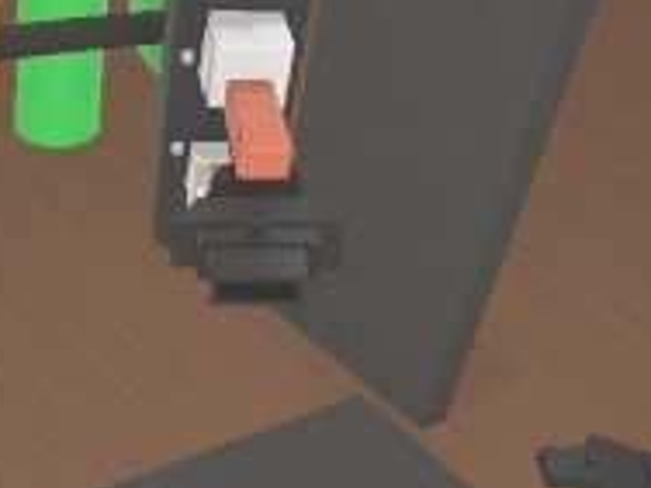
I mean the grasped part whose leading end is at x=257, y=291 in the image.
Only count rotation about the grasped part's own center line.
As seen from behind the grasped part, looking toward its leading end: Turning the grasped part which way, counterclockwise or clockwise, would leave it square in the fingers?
counterclockwise
